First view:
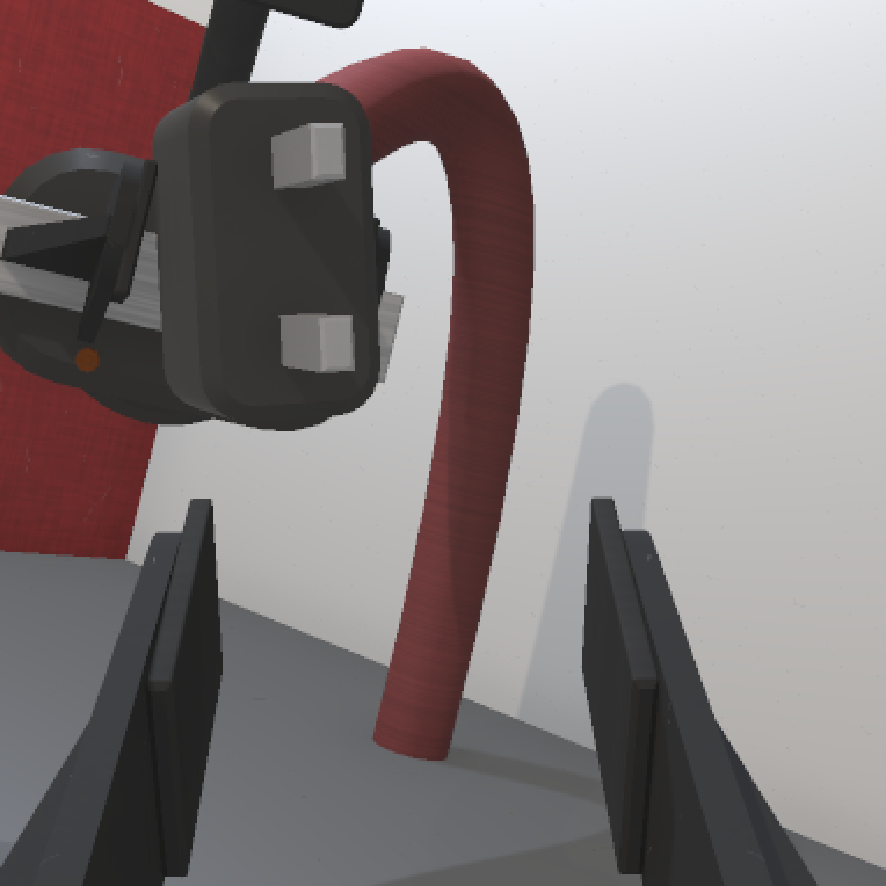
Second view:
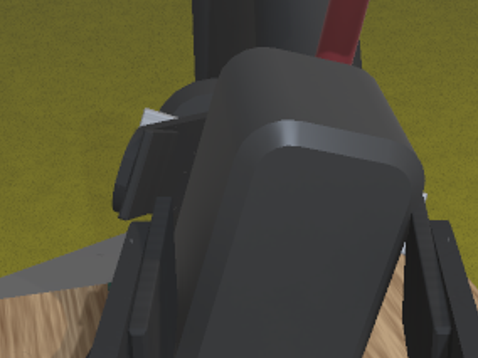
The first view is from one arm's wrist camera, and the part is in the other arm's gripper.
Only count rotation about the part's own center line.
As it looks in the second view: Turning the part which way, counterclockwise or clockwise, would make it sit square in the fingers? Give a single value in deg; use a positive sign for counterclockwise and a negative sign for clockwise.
+16.4
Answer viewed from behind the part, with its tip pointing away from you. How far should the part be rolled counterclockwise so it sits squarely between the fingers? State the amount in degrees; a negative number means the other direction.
+16.4
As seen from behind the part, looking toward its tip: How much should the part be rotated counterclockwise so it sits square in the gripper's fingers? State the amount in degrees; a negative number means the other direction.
+16.4
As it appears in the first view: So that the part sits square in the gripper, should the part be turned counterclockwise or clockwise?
clockwise
